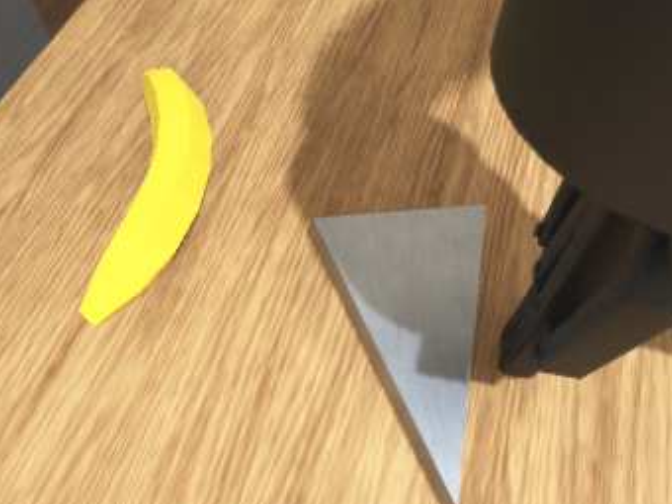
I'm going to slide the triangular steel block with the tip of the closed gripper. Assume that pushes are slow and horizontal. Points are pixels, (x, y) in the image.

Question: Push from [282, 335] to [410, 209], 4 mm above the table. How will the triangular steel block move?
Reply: It slides, and turns clockwise by about 40° (seen from above).
